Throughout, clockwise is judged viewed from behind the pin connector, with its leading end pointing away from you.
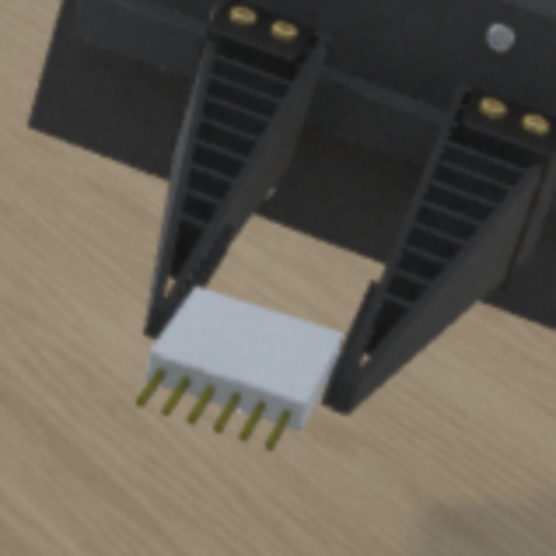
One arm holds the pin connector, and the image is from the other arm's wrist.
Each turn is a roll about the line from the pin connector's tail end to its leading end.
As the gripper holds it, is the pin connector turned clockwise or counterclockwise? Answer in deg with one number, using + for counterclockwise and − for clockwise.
-6
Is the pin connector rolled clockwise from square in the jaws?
yes
